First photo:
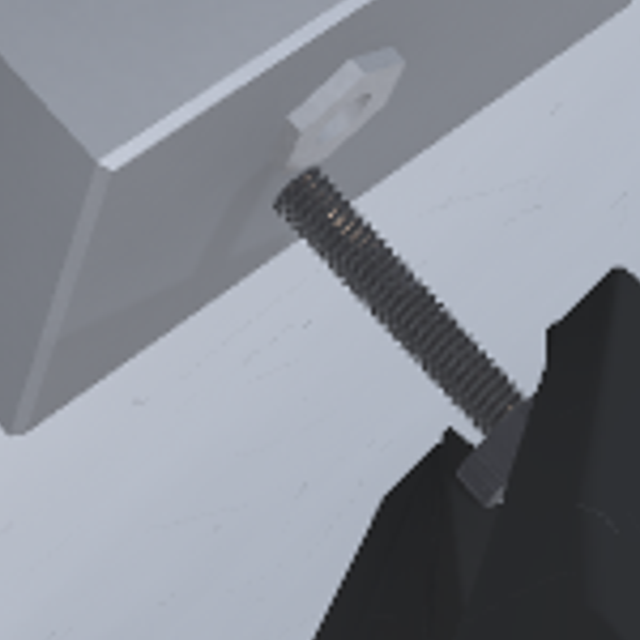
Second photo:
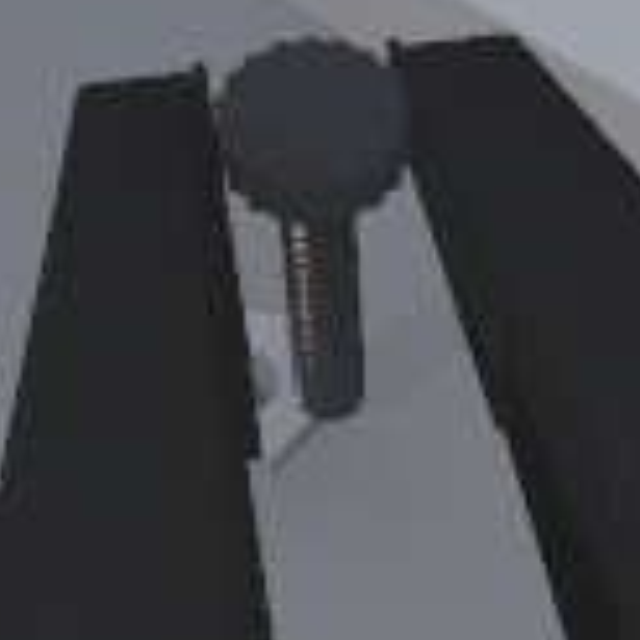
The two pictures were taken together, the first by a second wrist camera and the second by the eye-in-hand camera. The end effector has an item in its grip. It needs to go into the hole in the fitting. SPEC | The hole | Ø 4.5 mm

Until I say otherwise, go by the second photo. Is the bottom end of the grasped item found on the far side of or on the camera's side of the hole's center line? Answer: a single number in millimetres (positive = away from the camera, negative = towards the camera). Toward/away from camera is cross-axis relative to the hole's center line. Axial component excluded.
-2
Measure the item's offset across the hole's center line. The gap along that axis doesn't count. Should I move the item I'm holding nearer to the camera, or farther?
I should move it farther.
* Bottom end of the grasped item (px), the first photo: (295, 187)
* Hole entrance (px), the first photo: (344, 118)
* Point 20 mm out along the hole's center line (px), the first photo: (554, 347)
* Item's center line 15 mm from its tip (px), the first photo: (453, 359)
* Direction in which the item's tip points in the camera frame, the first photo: [-0.67, -0.74, 0.09]
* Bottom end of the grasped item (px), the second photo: (329, 391)
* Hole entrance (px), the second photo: (239, 380)
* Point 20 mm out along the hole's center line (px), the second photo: (215, 148)
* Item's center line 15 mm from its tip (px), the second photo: (318, 219)
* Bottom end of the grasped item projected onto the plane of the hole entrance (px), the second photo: (330, 405)
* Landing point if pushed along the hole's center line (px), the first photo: (281, 172)
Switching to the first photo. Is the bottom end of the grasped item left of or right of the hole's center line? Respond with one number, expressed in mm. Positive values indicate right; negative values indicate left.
-5
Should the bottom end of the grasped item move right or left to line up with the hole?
Right
